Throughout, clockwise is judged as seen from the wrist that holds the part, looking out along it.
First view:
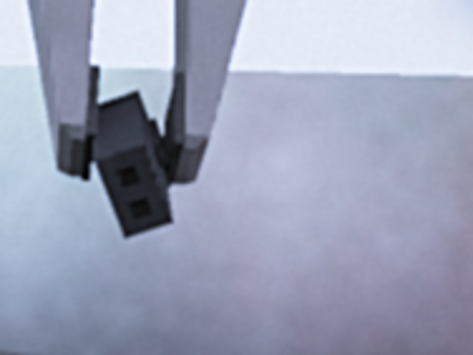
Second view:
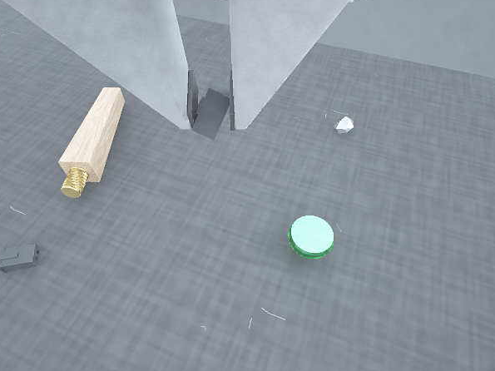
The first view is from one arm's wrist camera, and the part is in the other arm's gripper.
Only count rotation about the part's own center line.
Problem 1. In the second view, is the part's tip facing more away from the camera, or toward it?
away
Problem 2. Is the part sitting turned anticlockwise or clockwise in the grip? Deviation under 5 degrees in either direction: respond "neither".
clockwise
